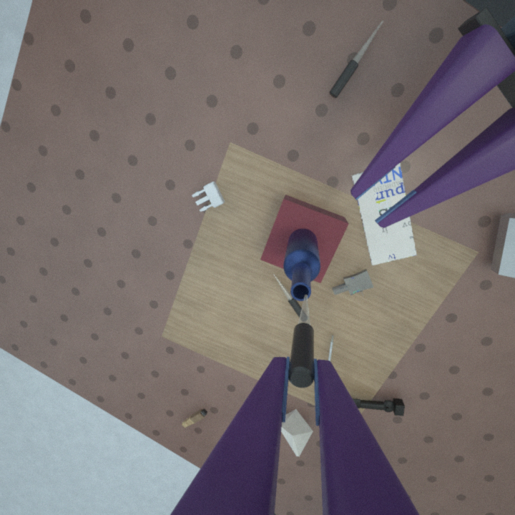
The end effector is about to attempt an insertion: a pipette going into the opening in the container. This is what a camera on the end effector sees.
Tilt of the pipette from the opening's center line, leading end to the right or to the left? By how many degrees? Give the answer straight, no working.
2° right

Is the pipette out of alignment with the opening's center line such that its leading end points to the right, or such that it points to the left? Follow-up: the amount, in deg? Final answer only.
2° right

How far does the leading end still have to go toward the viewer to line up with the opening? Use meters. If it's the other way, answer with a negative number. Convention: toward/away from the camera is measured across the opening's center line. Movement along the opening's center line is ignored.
-0.0079

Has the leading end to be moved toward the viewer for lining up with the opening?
no
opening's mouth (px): (300, 292)
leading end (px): (306, 295)
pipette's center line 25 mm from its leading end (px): (304, 315)
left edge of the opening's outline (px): (292, 291)
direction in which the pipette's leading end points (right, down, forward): [0.17, -0.31, 0.93]
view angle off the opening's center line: 24°
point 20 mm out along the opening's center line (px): (300, 304)
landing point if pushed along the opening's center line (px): (306, 281)
